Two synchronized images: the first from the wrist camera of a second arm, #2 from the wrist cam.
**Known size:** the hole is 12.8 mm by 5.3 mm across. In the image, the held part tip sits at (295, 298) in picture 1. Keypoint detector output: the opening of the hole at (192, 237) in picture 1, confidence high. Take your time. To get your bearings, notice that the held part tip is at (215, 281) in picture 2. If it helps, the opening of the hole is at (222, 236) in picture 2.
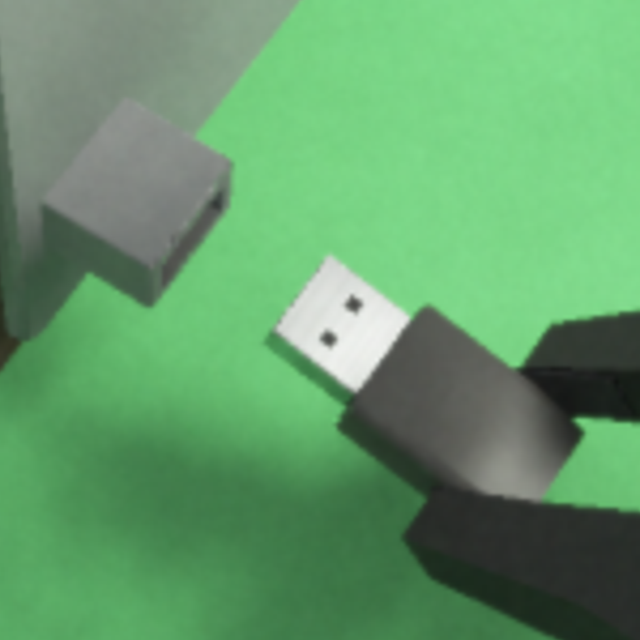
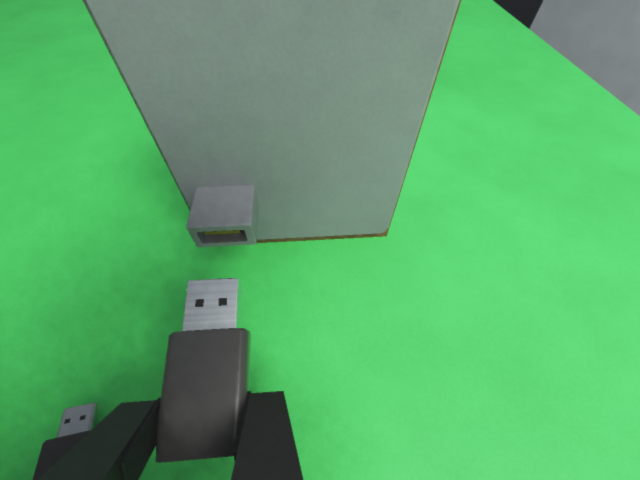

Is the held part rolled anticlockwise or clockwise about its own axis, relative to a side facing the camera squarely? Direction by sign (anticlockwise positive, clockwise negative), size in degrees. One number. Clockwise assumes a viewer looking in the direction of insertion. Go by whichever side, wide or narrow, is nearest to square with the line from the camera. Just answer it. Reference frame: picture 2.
+16
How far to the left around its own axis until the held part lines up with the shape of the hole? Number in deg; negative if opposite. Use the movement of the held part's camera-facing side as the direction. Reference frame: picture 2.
+2
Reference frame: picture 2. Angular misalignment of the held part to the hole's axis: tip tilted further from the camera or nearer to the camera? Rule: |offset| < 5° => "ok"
nearer
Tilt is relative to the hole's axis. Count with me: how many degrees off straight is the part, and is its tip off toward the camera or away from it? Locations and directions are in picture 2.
13 degrees, toward the camera.
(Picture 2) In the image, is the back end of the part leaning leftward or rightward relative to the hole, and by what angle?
Rightward, 4°
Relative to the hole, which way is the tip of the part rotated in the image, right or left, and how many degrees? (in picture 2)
Left, 4 degrees
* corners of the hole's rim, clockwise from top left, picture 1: (224, 184), (223, 209), (161, 290), (161, 266)
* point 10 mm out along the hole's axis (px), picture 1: (266, 281)
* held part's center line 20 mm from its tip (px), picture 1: (434, 406)
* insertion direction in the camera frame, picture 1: [-0.83, -0.54, 0.13]
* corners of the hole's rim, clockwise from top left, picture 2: (196, 232), (244, 229), (247, 241), (202, 243)
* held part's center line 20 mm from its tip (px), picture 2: (208, 369)
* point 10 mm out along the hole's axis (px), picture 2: (218, 267)
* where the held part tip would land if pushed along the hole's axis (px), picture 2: (222, 236)
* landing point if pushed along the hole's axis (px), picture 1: (192, 236)
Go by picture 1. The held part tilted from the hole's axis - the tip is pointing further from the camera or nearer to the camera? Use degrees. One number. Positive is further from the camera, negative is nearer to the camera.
-12
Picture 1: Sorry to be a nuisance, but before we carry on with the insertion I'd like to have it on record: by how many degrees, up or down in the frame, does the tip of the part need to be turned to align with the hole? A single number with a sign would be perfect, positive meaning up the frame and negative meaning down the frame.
-6°
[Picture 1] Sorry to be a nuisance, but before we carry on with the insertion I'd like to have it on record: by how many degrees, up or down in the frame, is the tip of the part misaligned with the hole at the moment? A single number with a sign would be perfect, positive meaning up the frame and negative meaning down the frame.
+6°
